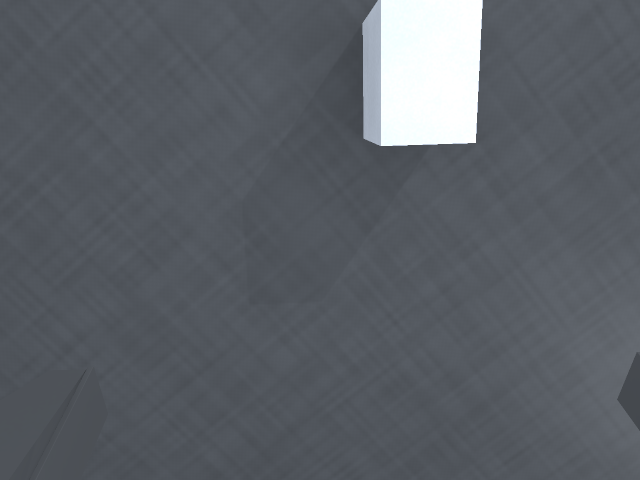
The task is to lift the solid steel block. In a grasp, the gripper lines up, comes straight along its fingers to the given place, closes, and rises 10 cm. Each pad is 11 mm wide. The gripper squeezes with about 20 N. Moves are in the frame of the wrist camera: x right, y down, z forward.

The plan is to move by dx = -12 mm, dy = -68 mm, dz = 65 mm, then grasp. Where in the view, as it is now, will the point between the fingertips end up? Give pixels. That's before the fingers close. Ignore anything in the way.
(304, 91)

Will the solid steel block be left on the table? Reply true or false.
true

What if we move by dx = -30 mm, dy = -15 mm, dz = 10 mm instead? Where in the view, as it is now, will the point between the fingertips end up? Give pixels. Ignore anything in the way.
(200, 286)

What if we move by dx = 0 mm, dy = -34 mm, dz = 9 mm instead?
(361, 181)

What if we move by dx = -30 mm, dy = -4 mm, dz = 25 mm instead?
(215, 328)

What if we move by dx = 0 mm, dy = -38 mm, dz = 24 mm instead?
(356, 174)
